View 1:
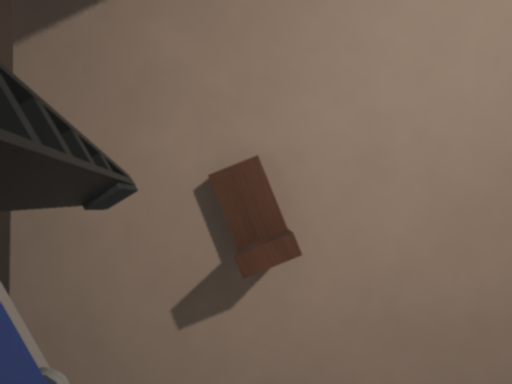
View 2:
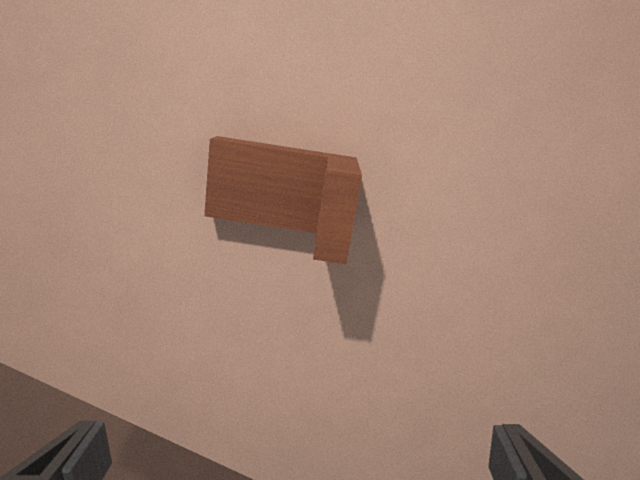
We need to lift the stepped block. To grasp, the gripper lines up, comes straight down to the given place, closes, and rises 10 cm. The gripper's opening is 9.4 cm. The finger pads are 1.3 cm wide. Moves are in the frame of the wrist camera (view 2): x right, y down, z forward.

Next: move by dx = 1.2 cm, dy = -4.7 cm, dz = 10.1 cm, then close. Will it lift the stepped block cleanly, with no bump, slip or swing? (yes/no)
yes

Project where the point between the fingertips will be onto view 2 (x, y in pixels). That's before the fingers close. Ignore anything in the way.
(332, 246)

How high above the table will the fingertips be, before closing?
4.9 cm

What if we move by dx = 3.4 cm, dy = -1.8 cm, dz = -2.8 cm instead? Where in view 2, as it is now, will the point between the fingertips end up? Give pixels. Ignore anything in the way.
(472, 411)

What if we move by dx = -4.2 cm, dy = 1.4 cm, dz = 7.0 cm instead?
(199, 401)

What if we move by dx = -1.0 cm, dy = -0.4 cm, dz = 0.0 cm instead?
(256, 426)

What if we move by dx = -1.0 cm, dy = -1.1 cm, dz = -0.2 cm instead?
(253, 403)

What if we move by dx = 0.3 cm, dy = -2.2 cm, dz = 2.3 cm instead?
(309, 334)
